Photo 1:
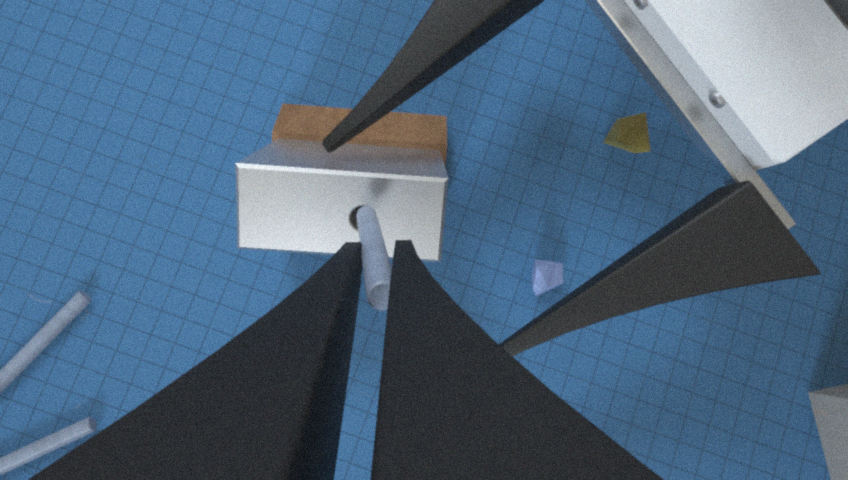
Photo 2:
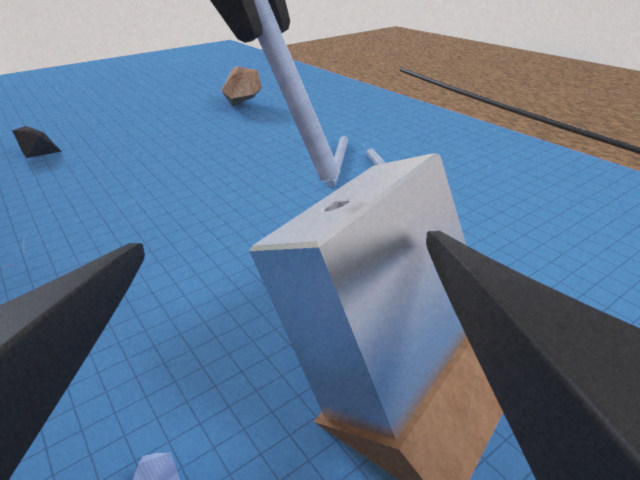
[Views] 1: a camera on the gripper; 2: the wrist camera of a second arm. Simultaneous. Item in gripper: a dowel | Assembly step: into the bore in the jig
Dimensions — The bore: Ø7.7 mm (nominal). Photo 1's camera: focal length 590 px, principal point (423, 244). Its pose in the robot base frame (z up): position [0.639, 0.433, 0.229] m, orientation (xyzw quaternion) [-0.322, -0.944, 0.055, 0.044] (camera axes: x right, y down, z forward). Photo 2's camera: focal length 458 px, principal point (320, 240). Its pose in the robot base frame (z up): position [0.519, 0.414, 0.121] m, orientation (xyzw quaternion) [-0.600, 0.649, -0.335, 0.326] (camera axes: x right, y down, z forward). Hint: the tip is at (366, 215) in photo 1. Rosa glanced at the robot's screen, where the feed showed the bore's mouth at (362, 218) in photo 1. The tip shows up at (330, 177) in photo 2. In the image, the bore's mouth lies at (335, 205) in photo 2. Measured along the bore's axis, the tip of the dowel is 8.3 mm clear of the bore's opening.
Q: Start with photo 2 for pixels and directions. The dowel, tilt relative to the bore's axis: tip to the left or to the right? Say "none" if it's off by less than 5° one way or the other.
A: none

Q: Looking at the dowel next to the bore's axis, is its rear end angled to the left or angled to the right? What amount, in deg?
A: left, 3°

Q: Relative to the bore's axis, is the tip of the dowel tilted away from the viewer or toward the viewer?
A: away

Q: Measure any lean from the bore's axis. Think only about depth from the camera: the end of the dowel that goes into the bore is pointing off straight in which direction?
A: Away from the camera

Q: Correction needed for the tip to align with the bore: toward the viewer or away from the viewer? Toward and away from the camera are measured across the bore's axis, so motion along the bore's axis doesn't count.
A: away
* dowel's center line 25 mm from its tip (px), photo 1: (371, 238)
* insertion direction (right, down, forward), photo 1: [-0.02, -0.30, 0.95]
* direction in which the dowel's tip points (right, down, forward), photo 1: [-0.14, -0.26, 0.96]
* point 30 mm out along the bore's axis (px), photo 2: (295, 98)
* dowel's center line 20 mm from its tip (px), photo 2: (299, 105)
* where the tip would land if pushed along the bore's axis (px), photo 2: (341, 206)
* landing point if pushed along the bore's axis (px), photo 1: (368, 208)

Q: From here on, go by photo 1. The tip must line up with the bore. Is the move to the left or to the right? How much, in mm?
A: left, 1.8 mm

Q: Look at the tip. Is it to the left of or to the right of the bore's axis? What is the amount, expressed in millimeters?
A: right, 1.8 mm
